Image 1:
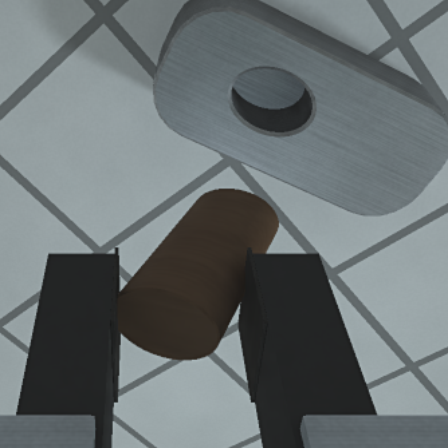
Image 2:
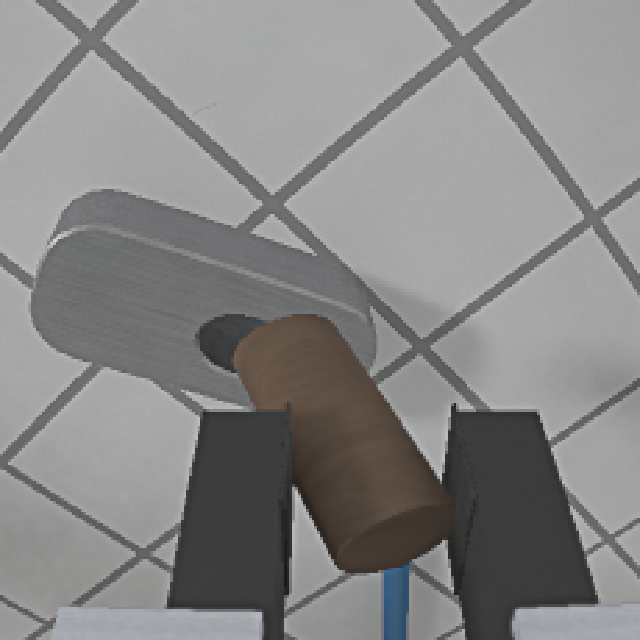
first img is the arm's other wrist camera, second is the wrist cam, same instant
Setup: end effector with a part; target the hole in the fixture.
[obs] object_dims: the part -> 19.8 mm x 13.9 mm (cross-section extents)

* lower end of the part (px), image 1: (235, 217)
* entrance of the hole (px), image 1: (272, 102)
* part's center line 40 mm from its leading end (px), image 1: (173, 309)
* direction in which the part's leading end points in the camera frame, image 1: [0.38, -0.46, 0.80]
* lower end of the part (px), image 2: (285, 346)
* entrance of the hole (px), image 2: (244, 348)
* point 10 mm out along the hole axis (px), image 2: (244, 376)
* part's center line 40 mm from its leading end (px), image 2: (384, 513)
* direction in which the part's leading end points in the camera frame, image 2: [-0.38, -0.66, 0.64]
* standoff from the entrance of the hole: 2.5 cm
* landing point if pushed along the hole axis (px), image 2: (280, 277)
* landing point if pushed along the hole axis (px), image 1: (232, 165)
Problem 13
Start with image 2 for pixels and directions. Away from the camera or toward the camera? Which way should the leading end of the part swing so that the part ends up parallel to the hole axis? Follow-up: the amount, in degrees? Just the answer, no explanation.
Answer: away, 6°
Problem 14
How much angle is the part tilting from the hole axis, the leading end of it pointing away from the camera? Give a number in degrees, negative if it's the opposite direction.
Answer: -6
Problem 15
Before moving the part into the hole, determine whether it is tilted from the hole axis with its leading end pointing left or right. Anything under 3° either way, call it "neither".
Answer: left
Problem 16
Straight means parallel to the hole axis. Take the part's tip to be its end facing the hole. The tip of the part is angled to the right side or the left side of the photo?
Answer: It is angled to the left side.
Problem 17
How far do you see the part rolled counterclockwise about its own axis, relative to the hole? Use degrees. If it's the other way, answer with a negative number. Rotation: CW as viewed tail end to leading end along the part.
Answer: 24
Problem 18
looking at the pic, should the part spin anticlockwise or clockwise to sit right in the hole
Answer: clockwise
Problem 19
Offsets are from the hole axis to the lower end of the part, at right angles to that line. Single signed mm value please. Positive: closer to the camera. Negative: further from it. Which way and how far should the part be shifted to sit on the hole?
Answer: -17
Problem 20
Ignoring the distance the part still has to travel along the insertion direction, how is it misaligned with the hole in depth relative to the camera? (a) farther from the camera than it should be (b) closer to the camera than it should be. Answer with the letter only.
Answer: b
